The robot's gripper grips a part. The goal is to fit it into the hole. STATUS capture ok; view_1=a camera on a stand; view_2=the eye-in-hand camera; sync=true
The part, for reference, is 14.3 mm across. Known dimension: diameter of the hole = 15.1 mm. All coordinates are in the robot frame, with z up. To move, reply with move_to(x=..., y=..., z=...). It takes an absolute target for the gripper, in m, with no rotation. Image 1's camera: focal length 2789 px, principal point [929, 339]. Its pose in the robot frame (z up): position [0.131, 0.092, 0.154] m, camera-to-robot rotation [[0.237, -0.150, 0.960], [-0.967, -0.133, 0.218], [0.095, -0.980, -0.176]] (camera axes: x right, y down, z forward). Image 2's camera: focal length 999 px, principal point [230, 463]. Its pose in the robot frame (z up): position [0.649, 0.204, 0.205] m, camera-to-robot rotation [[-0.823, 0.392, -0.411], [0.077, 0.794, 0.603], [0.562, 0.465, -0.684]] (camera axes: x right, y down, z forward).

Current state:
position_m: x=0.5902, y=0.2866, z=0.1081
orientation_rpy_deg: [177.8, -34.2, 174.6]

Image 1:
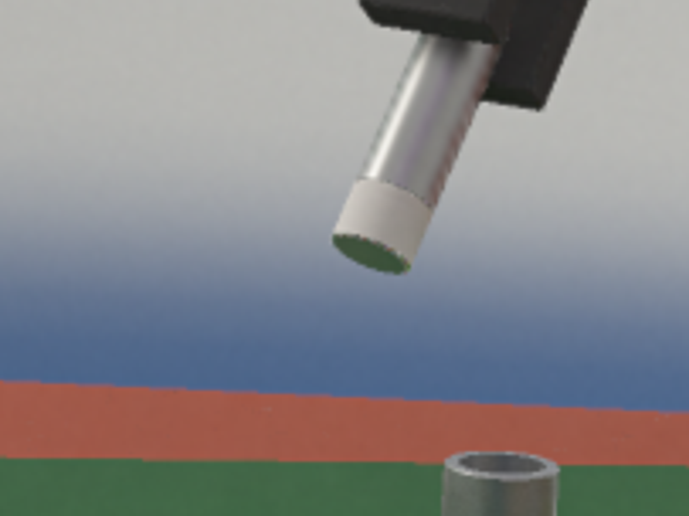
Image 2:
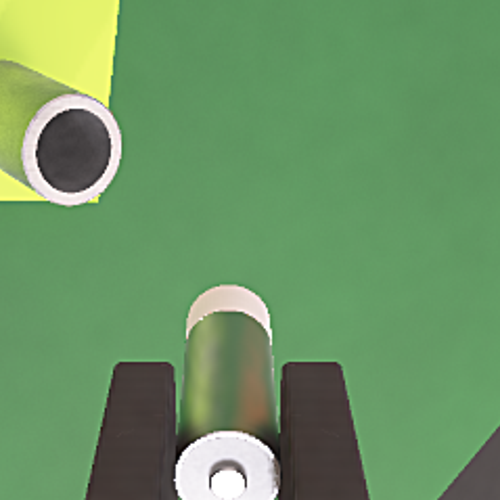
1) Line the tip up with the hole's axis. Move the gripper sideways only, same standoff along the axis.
move_to(x=0.5980, y=0.2631, z=0.1081)

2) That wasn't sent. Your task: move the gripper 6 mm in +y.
move_to(x=0.5902, y=0.2926, z=0.1081)
